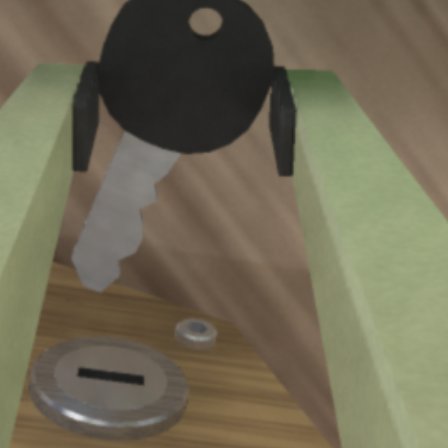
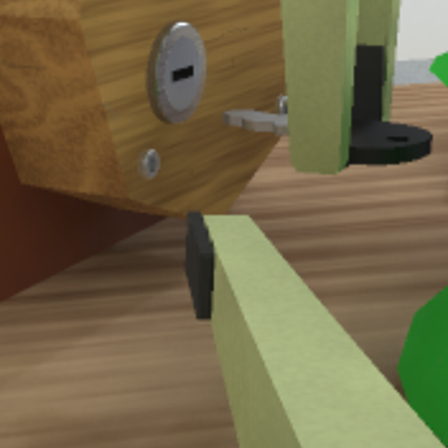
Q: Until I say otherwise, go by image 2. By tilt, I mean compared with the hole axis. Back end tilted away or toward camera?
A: toward

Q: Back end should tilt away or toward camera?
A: away

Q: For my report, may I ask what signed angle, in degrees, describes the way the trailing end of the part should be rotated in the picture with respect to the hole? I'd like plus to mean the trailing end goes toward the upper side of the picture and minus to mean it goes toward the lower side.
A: +3°

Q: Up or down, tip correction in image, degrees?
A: Down 3°

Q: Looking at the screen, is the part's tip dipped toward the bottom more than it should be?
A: No

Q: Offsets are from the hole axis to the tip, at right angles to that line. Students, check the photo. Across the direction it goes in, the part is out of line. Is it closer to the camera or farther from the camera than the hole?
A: Farther

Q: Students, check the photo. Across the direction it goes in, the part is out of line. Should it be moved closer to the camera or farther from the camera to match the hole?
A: Closer

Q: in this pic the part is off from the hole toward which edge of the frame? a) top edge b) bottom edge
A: b

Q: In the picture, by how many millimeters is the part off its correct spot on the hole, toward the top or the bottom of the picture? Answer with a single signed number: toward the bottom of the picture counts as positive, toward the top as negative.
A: +7 mm
